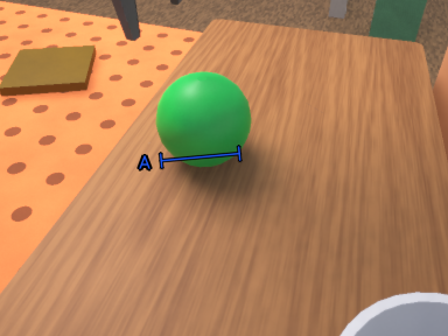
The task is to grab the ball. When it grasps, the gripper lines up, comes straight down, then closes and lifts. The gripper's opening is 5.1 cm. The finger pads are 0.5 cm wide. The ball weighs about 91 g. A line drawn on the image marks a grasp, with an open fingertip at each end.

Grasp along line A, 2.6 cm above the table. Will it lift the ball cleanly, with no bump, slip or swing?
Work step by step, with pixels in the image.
Open fingertips: [161, 160] and [239, 153]
Way in: clear.
The fingers overlap it by 2.4 cm from their tips.
They only catch its edge, so the first finger pushes it aside.
Answer: No
